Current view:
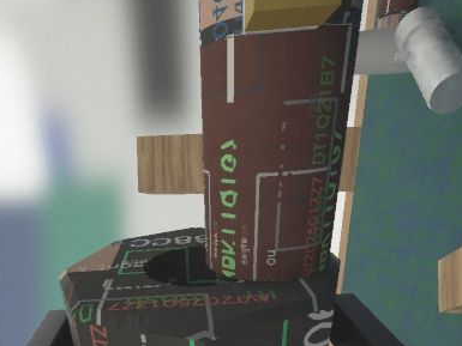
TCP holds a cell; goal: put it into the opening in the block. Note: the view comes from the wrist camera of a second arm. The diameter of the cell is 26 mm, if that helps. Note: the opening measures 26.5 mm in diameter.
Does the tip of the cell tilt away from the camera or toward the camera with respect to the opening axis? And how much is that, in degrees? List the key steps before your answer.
If it were straight, the cell would be seen about 71° from end-on
It's seen about 71° from end-on
Its tail end leans 71 - 71 = 0°
Answer: 0 degrees
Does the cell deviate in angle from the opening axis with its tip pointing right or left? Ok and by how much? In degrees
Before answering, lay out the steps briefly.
Tip at (265, 260)
30 mm back along its center line: (272, 103)
If it were straight, that would be at (272, 103)
The difference has a component of 0.0 px left
At about 5.67 px/mm, that's 0.0 / 5.67 = 0.0 mm
Its tail end leans asin(0.0 / 30) = 0° that way
Answer: 0 degrees
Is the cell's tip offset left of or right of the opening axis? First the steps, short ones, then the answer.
Tip at (265, 260), opening at (202, 263)
Gap along the axis ≈ 0.3 mm
Pushed straight in, it lands at (265, 261)
Its miss has a component of 62.8 px right
Scale that way ≈ 4.55 px/mm
Offset = 62.8 / 4.55 = 13.8 mm
Answer: right
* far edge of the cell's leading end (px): (261, 242)
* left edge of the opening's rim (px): (145, 264)
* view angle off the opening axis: 70 degrees
